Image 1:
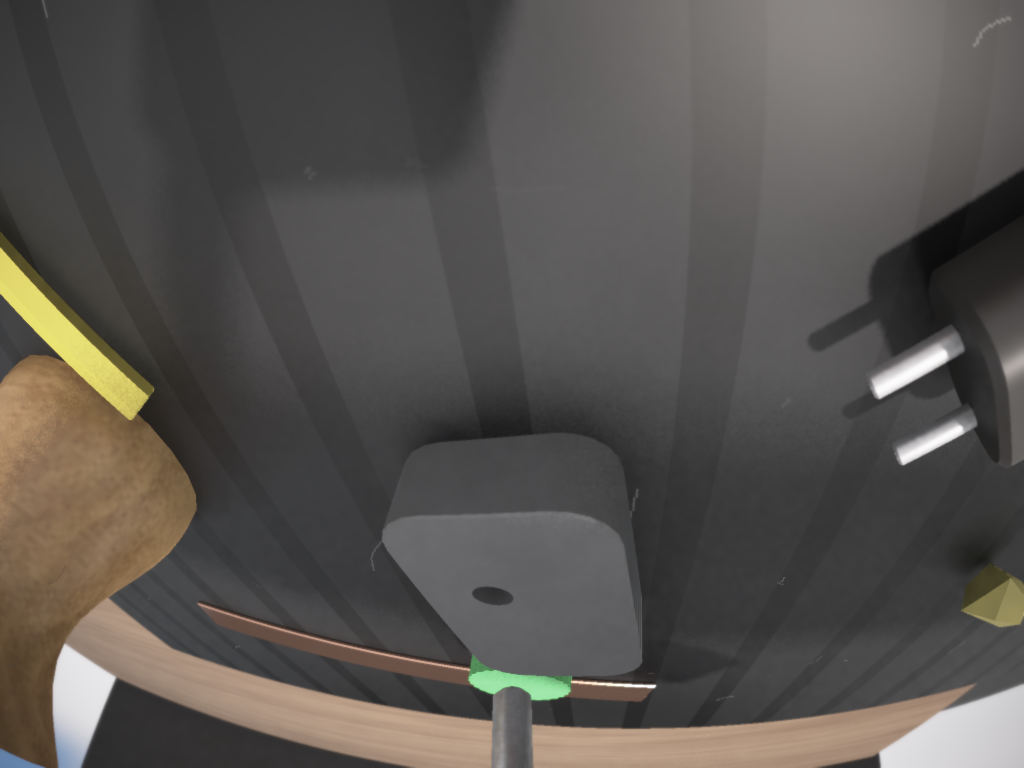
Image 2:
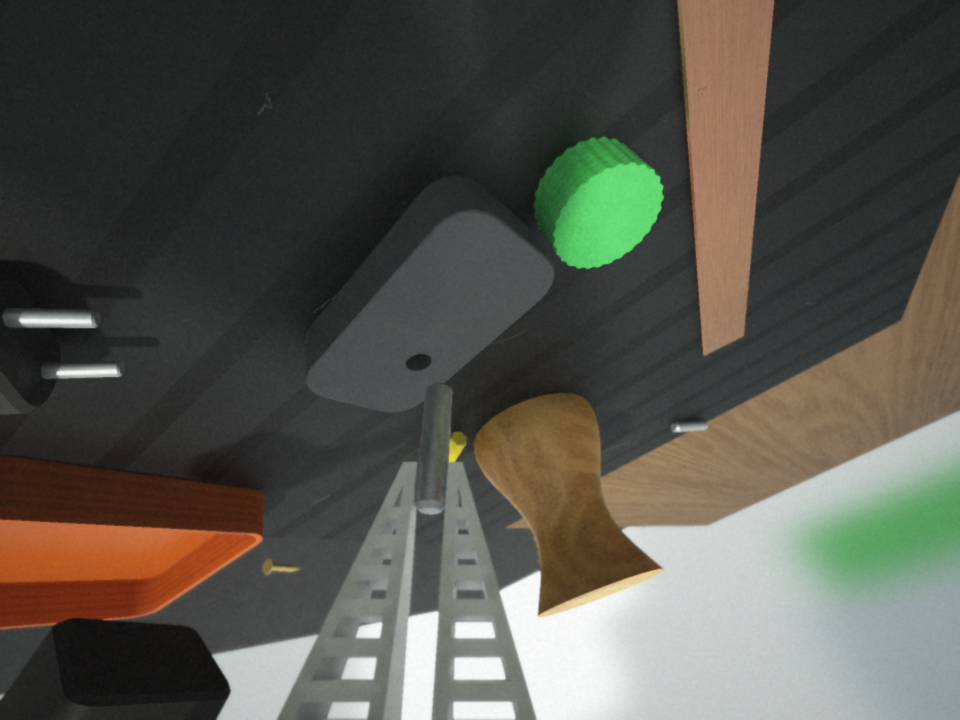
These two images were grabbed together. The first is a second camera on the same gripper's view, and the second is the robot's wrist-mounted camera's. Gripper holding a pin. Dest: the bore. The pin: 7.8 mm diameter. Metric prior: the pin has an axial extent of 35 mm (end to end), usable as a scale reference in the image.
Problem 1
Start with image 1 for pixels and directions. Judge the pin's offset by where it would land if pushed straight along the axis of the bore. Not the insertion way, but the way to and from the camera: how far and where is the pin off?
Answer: 7.6 mm too far from the camera
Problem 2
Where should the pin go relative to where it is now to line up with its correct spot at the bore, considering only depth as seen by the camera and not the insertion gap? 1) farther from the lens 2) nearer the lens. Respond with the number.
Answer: 2
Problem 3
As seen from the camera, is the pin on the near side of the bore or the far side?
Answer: far
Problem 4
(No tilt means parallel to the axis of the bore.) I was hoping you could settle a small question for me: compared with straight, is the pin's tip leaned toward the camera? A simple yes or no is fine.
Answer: No
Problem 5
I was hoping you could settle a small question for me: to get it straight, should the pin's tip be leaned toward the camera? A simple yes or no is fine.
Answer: Yes
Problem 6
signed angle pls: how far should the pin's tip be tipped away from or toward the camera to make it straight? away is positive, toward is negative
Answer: -15°
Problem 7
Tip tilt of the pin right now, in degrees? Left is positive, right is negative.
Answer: +6°
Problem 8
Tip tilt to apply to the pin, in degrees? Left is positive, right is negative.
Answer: -6°
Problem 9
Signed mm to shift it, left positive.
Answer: 7.0 mm
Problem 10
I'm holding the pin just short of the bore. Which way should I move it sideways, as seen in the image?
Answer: Left.
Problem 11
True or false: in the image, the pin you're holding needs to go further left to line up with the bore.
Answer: True
